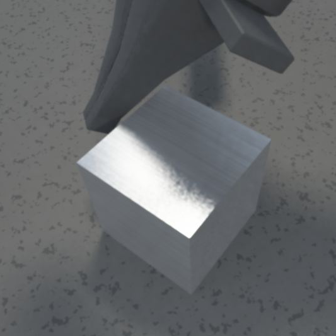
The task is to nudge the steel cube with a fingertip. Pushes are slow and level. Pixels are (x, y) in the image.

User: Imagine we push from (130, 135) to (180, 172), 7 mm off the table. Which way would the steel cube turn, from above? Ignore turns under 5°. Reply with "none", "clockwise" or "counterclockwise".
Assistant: clockwise

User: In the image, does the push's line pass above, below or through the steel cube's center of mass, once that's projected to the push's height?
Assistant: Above it

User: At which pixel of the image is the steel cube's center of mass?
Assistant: (178, 189)

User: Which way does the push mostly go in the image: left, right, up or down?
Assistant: right
